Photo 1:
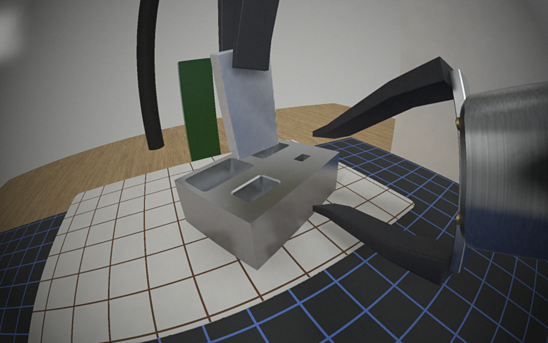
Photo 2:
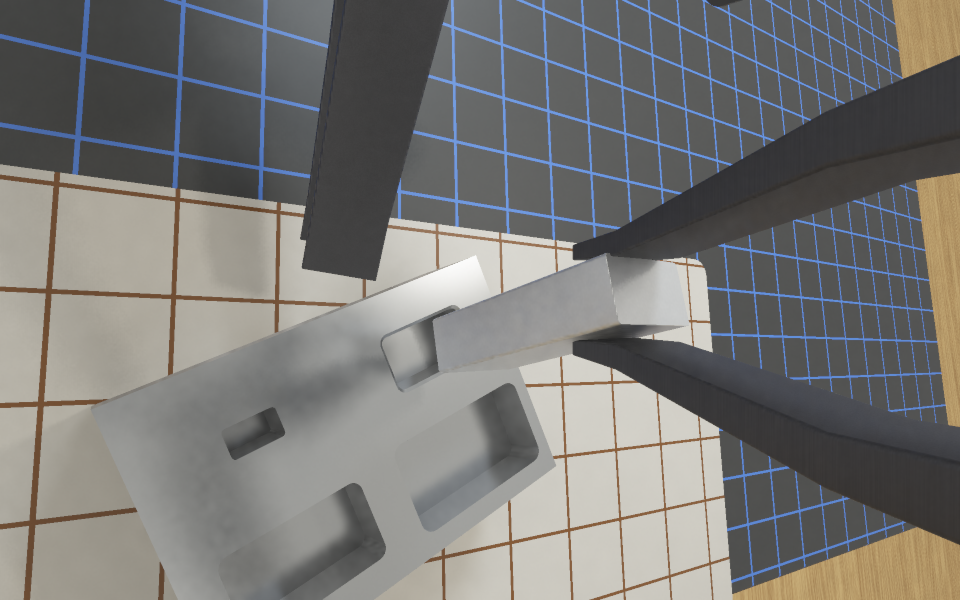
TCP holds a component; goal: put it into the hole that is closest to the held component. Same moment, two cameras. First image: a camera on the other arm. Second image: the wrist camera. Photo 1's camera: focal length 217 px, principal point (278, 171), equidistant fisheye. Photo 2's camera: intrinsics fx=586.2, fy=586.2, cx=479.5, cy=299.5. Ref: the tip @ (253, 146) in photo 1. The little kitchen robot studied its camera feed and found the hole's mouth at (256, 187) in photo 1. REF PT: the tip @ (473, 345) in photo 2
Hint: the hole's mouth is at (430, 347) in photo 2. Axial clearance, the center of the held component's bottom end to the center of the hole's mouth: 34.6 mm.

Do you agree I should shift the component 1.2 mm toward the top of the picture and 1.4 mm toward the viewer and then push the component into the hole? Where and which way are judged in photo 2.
Not yet. That move goes the wrong way. Swing the component's tail end 6.8 degrees toward the bottom of the picture and 9.2 degrees toward the viewer, pivoting on its tip. Twist it 21.0 degrees anticlockwise, as seen from its tail end. Move the component 1.2 mm toward the top of the picture and 1.4 mm away from the viewer. Then push it straight in.

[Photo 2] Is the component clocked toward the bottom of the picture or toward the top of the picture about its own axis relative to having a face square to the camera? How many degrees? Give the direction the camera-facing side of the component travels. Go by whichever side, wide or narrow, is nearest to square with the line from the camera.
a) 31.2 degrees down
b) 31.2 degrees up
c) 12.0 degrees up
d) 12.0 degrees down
c

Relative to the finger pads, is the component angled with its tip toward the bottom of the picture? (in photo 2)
yes

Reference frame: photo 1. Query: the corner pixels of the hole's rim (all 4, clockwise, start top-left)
(230, 192), (260, 174), (280, 181), (250, 201)

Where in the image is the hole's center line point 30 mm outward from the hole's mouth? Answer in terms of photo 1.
(253, 153)

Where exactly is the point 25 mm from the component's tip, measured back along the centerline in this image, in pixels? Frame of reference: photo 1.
(249, 116)

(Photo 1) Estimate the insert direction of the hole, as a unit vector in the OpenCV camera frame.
[0.02, 0.89, 0.45]

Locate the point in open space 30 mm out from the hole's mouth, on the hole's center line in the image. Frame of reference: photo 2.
(469, 342)

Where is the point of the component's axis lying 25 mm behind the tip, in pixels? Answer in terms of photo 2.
(523, 330)

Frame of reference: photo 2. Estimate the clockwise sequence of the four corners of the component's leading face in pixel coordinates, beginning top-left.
(432, 318), (504, 320), (511, 369), (438, 373)

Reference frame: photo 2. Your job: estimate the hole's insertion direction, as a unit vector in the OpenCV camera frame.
[-0.54, 0.13, 0.83]

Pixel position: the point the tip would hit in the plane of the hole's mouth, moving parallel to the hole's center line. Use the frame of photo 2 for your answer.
(427, 350)

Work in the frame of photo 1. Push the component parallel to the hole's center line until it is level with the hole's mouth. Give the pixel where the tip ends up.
(256, 185)

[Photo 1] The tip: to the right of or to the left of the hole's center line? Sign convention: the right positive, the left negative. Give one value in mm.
0.6

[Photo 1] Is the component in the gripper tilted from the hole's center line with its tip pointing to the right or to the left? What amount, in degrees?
4.7 degrees right

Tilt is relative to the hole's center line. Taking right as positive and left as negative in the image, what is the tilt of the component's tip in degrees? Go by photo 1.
4.7°
